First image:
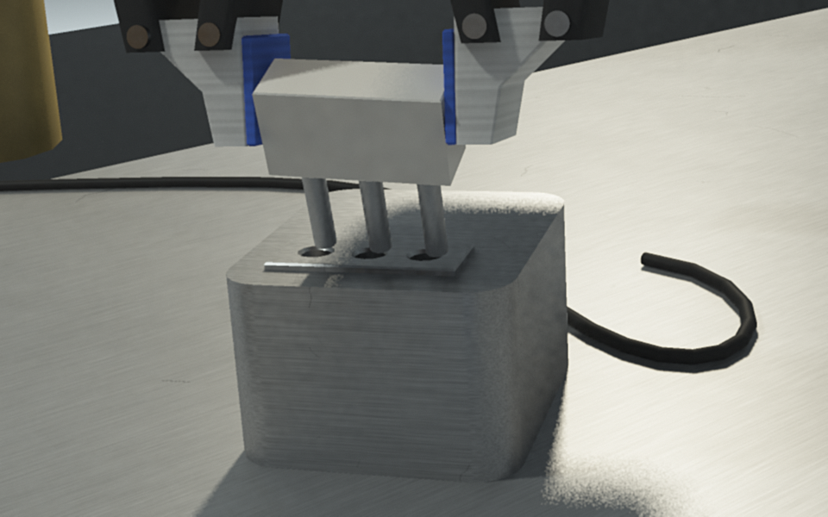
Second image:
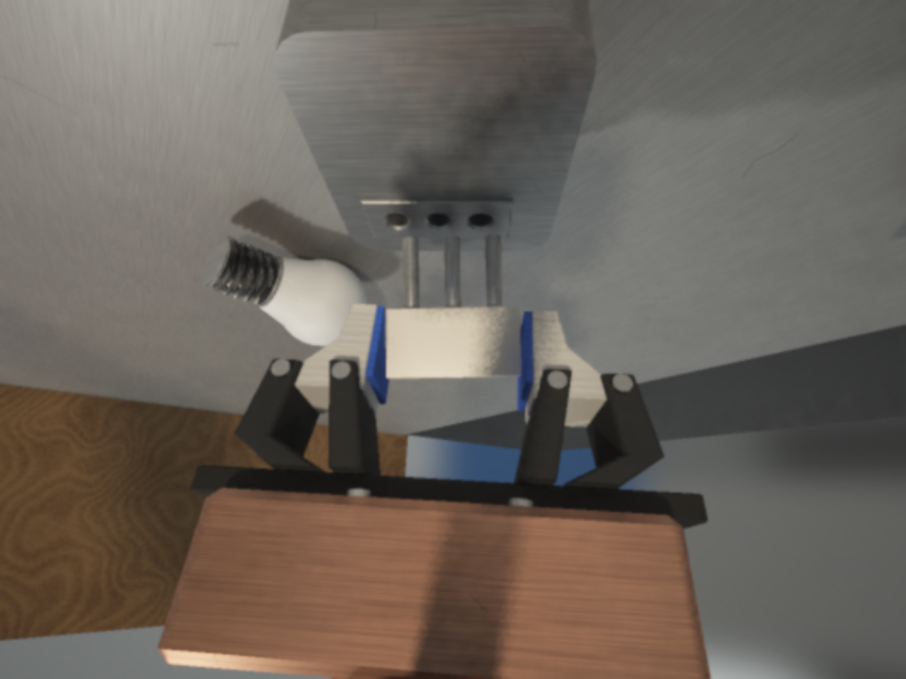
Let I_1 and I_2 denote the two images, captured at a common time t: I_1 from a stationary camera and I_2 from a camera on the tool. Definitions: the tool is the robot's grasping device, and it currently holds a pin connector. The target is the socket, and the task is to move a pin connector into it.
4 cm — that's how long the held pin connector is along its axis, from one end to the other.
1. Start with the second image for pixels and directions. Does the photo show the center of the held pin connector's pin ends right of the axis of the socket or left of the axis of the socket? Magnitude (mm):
4 mm right
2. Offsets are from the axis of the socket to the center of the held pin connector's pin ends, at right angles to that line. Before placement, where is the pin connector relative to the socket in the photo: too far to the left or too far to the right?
It's too far to the right.
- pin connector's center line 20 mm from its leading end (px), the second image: (453,306)
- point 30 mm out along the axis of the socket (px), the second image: (432,317)
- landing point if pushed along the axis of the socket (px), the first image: (381,259)
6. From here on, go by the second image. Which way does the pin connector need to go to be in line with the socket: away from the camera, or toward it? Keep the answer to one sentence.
It needs to go toward the camera.
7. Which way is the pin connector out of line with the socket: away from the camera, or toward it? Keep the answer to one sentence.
It is out of line away from the camera.
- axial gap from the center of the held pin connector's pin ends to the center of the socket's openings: 3 mm
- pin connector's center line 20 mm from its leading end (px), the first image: (368,166)
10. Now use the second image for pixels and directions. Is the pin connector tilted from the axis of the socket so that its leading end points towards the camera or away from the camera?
towards
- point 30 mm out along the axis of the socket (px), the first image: (359,113)
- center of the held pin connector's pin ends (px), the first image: (380,246)
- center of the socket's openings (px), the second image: (438,221)
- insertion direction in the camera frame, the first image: [0.06, 0.95, 0.31]
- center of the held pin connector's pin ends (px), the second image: (451,237)
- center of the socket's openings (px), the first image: (370,253)
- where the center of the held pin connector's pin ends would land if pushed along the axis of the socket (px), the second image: (452,229)
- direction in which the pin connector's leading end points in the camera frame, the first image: [0.11, 0.78, 0.61]
